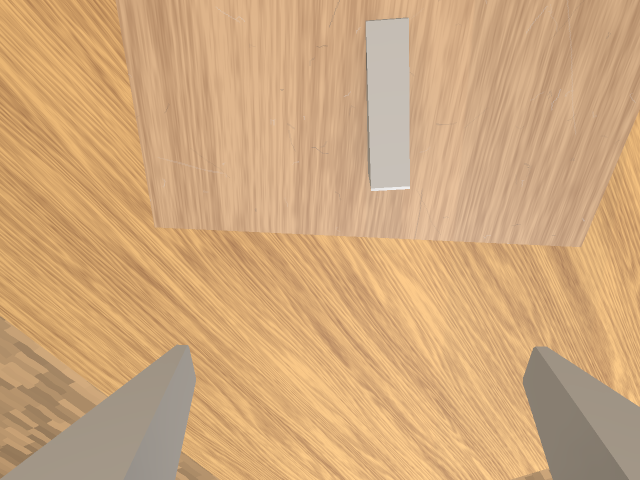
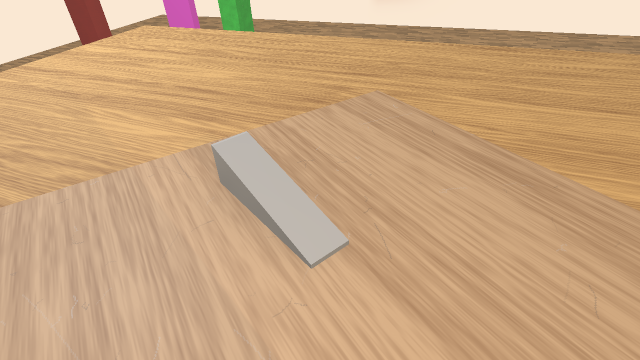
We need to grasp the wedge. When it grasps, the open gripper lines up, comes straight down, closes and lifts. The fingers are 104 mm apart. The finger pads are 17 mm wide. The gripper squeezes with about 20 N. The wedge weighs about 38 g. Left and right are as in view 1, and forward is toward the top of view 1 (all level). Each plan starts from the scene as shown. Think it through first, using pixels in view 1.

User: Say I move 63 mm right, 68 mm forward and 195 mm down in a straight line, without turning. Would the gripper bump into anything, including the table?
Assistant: Path of the gripper's tip: (359, 362) to (455, 20)
Height above the table: 208 mm to 13 mm
Nothing is in the way.
Answer: No.

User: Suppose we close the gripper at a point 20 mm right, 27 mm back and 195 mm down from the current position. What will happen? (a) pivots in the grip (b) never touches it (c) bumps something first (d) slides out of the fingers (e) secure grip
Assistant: Open fingertips: (294, 171) and (447, 170)
Their height above the table: 13 mm
Way in: clear.
The fingers overlap it by 17 mm from their tips.
Width at the pads: 26 mm
Once gripped, the pads press on it head-on.
Weight: about 38 g
Center of mass: (387, 126), 32 mm horizontally from the middle of where it's gripped
The pads can hold that.
Answer: e

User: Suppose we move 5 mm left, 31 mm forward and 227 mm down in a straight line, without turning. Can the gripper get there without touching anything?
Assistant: Path of the gripper's tip: (359, 362) to (335, 71)
Height above the table: 208 mm to -19 mm
After 211 mm, a finger hits the table at (422, 71).
Answer: No
